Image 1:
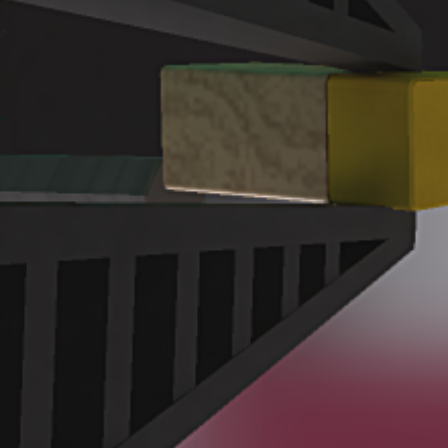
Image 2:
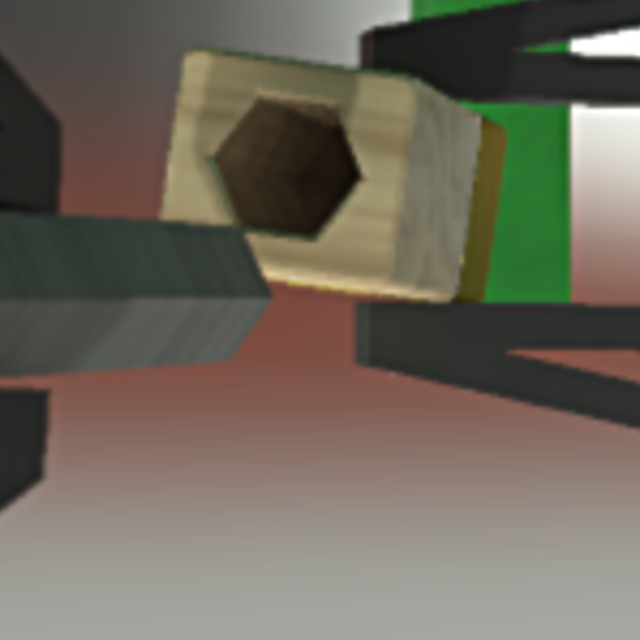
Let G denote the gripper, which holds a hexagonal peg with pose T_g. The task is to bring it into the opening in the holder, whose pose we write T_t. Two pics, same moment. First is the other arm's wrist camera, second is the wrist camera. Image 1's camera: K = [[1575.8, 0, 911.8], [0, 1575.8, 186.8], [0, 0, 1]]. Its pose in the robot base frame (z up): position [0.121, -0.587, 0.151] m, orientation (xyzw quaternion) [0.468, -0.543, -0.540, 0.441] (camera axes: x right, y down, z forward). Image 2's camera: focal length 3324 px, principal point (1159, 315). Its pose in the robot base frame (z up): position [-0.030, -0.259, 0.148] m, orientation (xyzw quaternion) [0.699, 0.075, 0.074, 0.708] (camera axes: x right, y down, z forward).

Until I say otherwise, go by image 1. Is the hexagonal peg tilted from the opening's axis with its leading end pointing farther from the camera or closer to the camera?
closer
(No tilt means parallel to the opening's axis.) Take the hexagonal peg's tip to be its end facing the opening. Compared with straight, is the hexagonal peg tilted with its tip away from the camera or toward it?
It's tilted with its tip toward the camera.
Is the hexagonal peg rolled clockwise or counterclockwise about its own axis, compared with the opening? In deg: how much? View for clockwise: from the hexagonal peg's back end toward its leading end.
2° counterclockwise
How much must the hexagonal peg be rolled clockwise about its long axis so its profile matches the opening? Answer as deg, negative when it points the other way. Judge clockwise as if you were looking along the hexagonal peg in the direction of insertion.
2
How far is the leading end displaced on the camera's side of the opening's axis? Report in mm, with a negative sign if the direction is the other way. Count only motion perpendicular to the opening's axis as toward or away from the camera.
-3
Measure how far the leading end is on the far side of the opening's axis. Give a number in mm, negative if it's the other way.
3
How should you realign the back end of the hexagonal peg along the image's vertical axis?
Tilt it up
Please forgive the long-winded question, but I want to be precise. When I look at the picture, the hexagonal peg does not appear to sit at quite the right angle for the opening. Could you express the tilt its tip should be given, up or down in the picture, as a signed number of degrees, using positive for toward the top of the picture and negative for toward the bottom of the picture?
-3°
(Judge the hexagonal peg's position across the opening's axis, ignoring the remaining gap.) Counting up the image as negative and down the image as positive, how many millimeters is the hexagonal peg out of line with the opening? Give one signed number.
+8 mm
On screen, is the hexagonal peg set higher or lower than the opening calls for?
lower
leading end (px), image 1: (178, 192)
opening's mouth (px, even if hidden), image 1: (212, 123)
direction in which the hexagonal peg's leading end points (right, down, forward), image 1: [0.92, 0.02, -0.38]
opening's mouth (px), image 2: (286, 165)
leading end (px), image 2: (199, 290)
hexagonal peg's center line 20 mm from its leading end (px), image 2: (92, 290)
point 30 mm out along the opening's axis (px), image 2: (154, 119)
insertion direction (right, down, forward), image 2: [-0.02, 0.04, 1.00]
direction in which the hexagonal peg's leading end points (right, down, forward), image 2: [0.01, -0.01, 1.00]
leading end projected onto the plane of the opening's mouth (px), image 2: (231, 296)
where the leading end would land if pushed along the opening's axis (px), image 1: (229, 197)
